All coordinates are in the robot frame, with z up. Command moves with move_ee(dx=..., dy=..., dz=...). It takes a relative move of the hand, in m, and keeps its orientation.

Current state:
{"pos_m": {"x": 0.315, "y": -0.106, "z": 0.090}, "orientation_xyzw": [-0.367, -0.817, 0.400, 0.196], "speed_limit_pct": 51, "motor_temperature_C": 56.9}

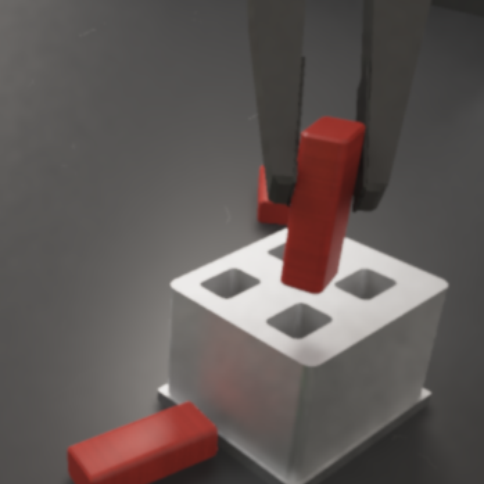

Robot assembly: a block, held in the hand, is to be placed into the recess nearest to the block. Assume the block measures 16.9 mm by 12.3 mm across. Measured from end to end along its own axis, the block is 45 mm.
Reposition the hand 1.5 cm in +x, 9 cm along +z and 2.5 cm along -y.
move_ee(dx=0.015, dy=-0.025, dz=0.090)

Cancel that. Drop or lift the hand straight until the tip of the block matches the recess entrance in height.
move_ee(dx=0.000, dy=0.000, dz=-0.014)
